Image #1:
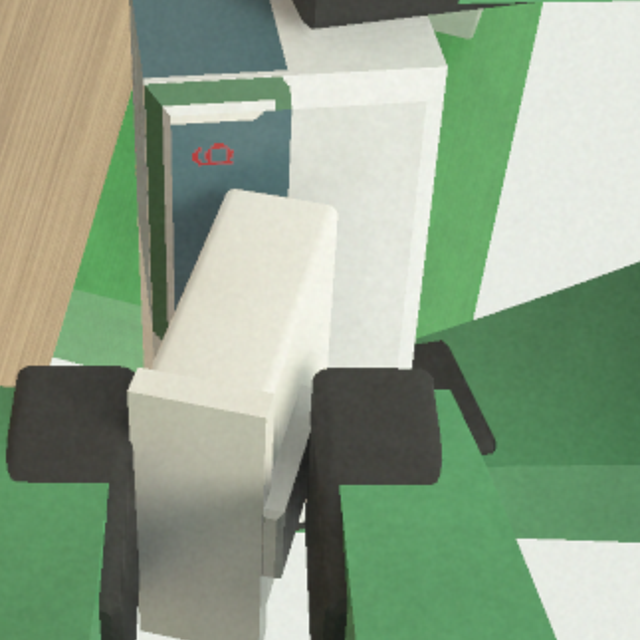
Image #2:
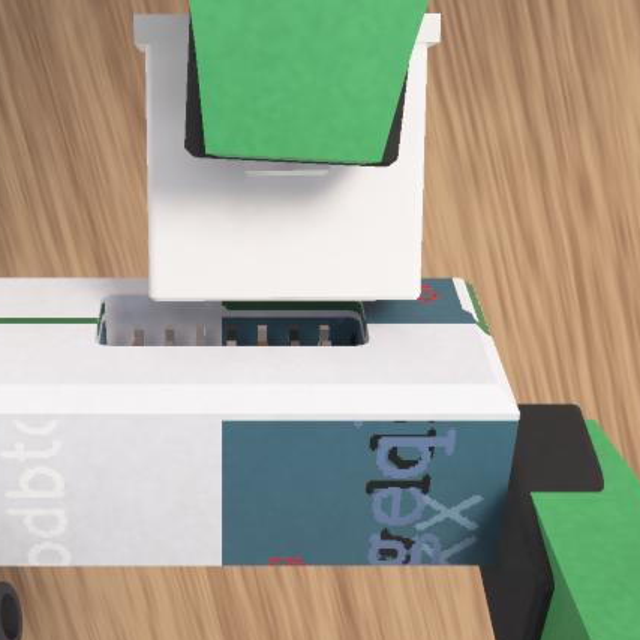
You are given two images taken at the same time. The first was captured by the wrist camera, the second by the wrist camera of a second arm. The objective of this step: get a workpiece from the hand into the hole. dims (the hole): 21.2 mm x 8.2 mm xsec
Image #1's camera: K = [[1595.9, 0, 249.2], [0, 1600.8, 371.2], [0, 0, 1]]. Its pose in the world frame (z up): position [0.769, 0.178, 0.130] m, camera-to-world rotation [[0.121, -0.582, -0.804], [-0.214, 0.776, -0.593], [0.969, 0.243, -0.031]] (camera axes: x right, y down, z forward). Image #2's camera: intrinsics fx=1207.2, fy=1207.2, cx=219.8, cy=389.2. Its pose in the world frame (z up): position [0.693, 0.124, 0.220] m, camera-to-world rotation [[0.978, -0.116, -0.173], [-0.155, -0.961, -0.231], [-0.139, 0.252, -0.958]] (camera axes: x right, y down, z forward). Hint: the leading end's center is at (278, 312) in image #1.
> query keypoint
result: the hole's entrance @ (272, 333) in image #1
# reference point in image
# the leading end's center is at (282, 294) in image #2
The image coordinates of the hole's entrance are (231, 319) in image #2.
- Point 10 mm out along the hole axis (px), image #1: (292, 432)
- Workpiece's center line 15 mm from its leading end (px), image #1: (222, 466)
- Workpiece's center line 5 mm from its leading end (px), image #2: (283, 230)
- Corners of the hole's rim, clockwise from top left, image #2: (102, 294), (360, 294), (371, 345), (93, 345)
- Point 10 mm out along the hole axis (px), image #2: (232, 202)
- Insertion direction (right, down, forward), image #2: [0.00, 0.84, 0.55]
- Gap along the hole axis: 2 mm
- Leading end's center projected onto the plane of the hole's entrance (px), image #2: (281, 319)
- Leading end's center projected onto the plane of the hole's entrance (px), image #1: (274, 291)

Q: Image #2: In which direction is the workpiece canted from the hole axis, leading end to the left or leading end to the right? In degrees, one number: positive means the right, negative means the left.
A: 1

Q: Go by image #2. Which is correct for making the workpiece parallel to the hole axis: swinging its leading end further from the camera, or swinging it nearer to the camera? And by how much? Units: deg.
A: 22° further

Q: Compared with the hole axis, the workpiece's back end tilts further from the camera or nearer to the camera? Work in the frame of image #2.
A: Further

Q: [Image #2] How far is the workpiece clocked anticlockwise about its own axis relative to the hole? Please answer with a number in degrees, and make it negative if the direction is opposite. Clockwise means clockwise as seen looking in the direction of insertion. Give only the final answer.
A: 0

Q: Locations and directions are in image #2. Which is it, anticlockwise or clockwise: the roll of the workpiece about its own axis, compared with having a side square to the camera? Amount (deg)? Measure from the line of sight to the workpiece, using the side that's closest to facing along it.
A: 3° anticlockwise

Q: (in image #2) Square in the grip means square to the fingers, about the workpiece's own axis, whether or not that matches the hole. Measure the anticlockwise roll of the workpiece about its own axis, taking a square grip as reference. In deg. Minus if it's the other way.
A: 0

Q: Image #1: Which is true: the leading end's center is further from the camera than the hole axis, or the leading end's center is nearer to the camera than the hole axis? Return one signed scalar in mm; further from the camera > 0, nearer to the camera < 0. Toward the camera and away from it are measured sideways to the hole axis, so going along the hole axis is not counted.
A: -4

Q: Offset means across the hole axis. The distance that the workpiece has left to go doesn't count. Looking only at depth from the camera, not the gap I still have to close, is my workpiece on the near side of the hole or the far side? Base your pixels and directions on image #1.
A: It's on the near side.

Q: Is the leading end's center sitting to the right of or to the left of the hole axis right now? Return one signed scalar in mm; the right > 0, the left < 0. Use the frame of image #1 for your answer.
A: 1

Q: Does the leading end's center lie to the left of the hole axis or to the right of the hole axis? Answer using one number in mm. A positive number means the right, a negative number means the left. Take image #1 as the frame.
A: 1
